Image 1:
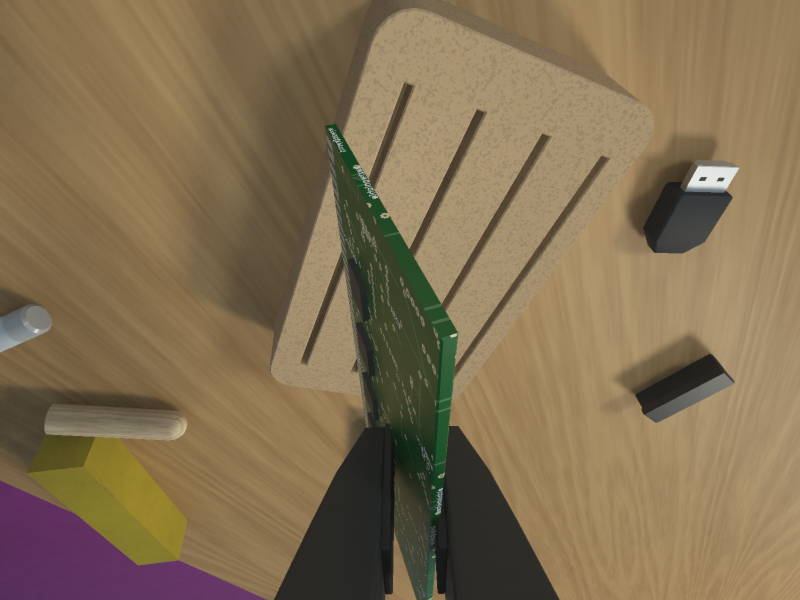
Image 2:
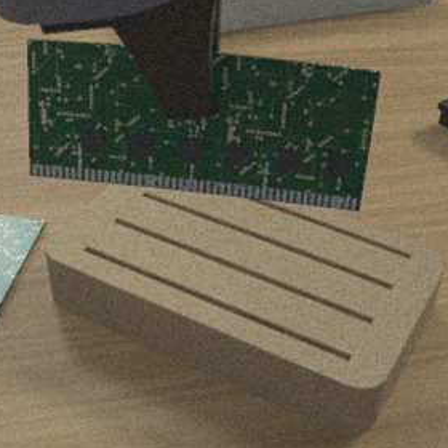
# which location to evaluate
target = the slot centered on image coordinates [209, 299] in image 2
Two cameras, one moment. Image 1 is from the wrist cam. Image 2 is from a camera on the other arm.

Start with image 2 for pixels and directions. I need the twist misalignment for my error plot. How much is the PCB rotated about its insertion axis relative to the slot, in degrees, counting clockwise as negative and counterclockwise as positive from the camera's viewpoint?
23°
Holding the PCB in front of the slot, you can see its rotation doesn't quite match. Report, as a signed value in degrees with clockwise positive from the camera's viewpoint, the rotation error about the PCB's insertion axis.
-23 degrees
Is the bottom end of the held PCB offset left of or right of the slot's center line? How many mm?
left, 5.7 mm
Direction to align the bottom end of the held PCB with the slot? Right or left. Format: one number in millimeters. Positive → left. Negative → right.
-5.7
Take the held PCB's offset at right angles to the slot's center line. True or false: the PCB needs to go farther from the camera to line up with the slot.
False
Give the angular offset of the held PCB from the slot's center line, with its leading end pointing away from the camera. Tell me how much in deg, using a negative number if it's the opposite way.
-13
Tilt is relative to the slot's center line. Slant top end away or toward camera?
toward
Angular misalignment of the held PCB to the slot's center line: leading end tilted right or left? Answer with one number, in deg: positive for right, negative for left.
-3
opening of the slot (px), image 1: x=344, y=256
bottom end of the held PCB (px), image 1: x=358, y=347
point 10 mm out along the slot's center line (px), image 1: x=344, y=279
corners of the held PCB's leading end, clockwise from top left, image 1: x=326, y=142, x=337, y=140, x=375, y=452, x=369, y=454
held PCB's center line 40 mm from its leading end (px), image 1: x=429, y=535
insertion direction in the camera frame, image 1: [-0.10, -0.68, 0.73]
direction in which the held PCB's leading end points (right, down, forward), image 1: [-0.33, -0.66, 0.68]
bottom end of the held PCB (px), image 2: x=191, y=191
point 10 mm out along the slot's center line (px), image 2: x=209, y=276
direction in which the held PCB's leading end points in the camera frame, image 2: [-0.06, 0.85, 0.52]
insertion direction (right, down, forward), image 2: [0.00, 0.72, 0.70]
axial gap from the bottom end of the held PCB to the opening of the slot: 40.1 mm
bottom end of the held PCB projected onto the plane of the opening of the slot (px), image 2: x=191, y=291
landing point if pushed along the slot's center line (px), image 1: x=352, y=237
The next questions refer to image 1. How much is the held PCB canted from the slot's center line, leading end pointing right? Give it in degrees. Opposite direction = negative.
-13
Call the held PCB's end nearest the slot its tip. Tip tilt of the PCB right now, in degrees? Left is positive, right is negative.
+13°
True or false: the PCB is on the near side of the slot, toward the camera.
True
